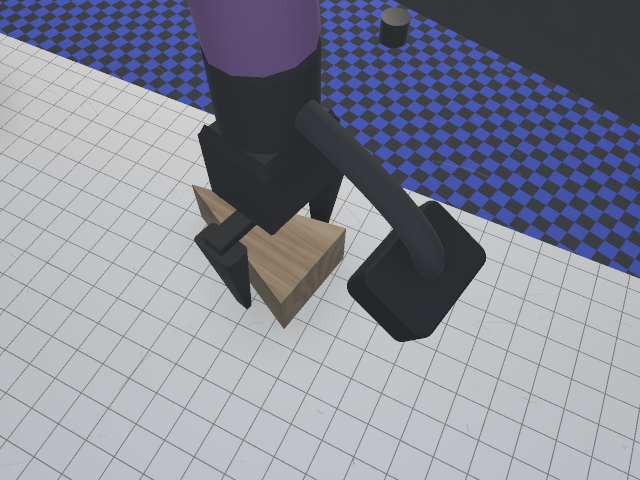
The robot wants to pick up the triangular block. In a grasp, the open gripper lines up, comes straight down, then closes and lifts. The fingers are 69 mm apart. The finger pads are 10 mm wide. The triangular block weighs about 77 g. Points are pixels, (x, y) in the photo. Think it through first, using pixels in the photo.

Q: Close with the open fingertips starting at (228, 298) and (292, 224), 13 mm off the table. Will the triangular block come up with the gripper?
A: Way in: clear.
The fingers overlap it by 24 mm from their tips.
Width at the pads: 44 mm
Once gripped, the pads press on it about 20° from head-on.
Weight: about 77 g
Center of mass: (273, 251), 4 mm horizontally from the middle of where it's gripped
The pads can hold that.
Answer: Yes.
